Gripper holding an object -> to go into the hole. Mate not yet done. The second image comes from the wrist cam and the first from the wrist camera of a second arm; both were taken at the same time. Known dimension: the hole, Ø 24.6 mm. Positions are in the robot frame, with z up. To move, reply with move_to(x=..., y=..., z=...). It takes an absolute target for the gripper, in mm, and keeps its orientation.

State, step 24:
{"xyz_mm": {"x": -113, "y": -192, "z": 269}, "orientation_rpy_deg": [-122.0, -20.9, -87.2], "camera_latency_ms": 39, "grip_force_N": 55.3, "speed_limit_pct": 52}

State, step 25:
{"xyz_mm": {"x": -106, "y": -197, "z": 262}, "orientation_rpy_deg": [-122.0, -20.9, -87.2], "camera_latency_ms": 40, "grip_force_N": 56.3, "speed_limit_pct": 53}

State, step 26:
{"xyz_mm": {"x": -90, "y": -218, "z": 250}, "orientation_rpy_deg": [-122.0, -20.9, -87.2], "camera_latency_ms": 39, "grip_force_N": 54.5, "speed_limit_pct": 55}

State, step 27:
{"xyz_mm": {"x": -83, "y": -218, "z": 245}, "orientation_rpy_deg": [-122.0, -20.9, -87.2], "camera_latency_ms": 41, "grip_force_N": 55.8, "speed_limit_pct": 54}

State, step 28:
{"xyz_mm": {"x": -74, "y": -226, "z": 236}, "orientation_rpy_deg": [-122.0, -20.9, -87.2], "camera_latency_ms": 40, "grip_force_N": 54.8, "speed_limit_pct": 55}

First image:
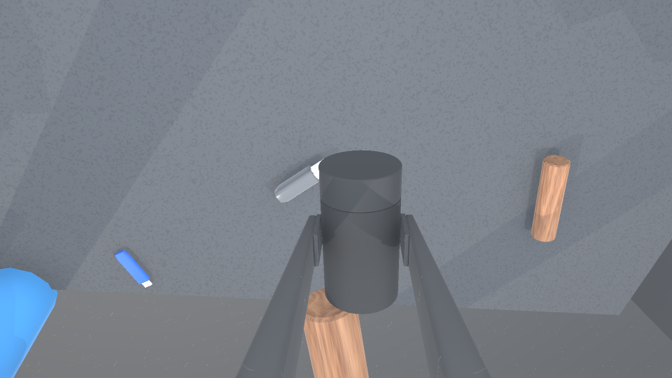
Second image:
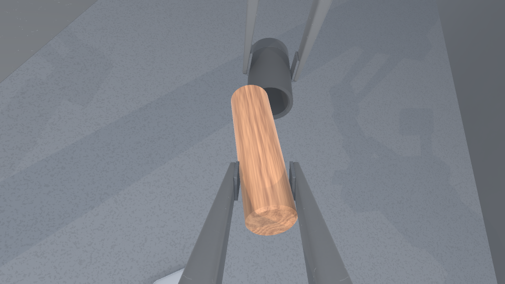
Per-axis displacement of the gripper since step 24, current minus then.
{"x": 39, "y": -34, "z": -33}

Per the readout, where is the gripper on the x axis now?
-74
